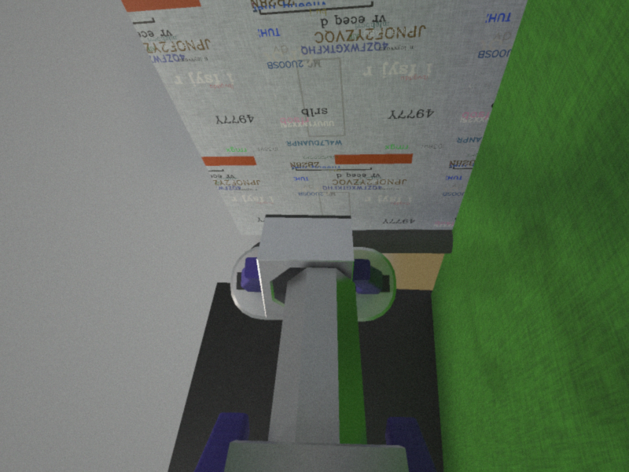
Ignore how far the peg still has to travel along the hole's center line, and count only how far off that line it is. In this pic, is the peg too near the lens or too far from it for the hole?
Too near

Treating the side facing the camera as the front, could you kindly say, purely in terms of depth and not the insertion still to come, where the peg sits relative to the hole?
In front of it

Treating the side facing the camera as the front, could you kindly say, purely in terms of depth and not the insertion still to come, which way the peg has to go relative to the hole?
Toward the back

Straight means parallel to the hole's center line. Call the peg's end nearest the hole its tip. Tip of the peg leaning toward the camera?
No

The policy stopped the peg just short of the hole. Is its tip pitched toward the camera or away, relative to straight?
Its tip is pitched away from the camera.

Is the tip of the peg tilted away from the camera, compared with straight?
Yes

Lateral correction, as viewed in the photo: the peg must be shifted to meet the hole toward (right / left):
Left

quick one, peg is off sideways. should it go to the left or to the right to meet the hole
to the left

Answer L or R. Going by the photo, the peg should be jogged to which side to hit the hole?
L
